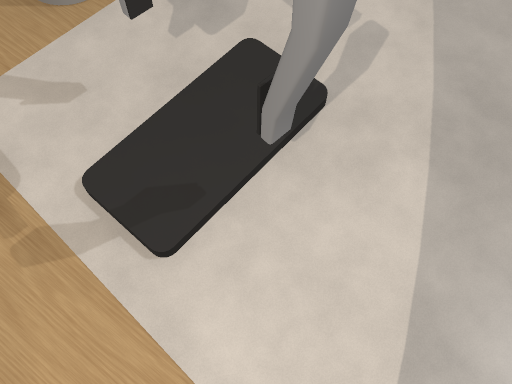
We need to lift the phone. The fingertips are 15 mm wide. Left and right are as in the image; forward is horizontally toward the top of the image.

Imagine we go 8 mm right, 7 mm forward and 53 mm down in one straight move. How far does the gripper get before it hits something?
All the way
